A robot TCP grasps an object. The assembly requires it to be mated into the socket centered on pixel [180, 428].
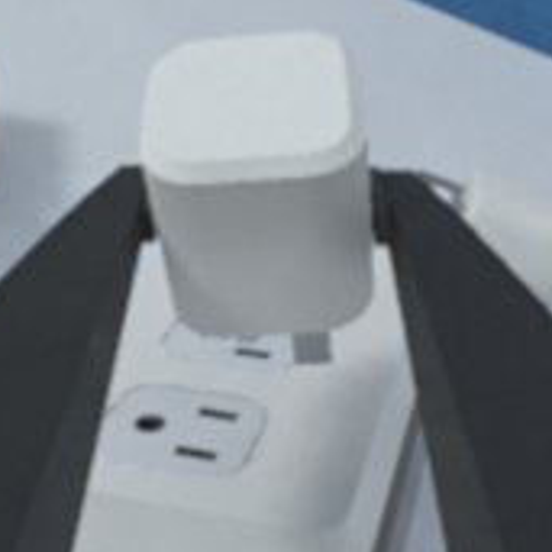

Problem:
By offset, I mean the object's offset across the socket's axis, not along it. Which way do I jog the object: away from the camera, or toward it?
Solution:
away

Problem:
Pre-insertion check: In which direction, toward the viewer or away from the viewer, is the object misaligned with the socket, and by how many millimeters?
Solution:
Toward the viewer, 7.9 mm

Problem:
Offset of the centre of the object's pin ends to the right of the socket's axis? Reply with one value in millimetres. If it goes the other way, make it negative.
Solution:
17.9

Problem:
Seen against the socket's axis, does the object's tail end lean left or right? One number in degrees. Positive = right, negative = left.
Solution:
-7

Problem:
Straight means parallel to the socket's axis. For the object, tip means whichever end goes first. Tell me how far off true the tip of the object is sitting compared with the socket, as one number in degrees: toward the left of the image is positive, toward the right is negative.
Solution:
-7°

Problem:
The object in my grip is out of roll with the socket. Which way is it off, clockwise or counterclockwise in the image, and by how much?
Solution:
Counterclockwise, by 15°.

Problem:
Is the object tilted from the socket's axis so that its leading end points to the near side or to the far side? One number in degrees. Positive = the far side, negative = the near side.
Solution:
24
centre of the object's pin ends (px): (282, 332)
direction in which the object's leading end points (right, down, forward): [0.09, 0.79, 0.61]
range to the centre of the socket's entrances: 22.4 cm
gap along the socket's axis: 23.5 mm
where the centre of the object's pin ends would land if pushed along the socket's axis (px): (279, 454)
